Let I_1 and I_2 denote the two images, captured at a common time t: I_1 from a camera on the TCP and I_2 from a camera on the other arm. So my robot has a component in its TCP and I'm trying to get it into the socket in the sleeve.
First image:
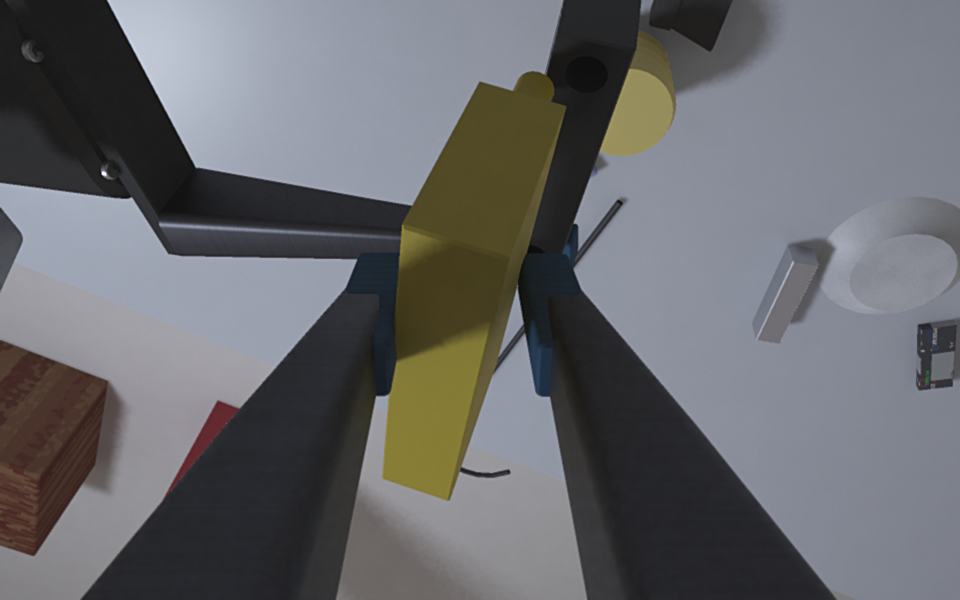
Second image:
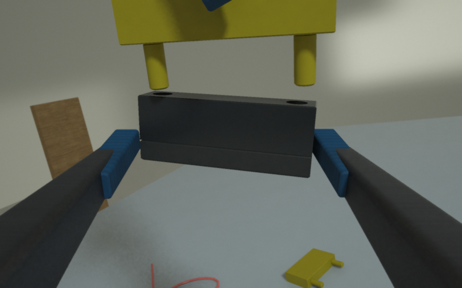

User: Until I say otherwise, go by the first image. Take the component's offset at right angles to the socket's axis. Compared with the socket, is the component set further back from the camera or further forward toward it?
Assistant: Further back
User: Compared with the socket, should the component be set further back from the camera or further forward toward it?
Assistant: Further forward
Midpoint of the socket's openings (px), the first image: [554, 177]
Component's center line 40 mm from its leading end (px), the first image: [447, 352]
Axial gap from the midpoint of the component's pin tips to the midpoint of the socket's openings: 4.9 mm
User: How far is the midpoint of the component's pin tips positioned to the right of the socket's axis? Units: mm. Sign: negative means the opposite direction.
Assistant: -7.5
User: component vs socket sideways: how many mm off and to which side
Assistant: 7.5 mm, left
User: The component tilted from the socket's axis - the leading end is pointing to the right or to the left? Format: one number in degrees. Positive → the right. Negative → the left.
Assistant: 6
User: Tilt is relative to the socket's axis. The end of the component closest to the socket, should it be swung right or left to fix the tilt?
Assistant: It should be swung left.
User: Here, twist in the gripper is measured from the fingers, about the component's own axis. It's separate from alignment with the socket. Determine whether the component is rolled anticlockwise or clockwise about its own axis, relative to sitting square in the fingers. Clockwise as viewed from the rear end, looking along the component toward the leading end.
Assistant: Clockwise
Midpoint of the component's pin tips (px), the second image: [228, 86]
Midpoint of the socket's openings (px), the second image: [226, 97]
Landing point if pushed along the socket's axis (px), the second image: [228, 101]
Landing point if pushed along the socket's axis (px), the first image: [515, 177]
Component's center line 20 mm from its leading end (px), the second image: [223, 20]
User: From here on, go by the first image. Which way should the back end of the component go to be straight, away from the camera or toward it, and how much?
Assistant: Away from the camera, 5 degrees.
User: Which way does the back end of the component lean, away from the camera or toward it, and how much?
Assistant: Toward the camera, 5 degrees.
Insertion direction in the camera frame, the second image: [-0.03, 0.96, 0.28]
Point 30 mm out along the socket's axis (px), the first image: [532, 299]
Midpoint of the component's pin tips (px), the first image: [511, 195]
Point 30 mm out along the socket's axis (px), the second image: [228, 5]
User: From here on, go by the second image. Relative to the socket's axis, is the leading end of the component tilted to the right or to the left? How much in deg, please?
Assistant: Right, 6 degrees
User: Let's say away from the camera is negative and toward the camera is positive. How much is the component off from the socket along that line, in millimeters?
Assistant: +7.8 mm
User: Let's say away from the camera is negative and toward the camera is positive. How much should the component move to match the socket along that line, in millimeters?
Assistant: -7.8 mm
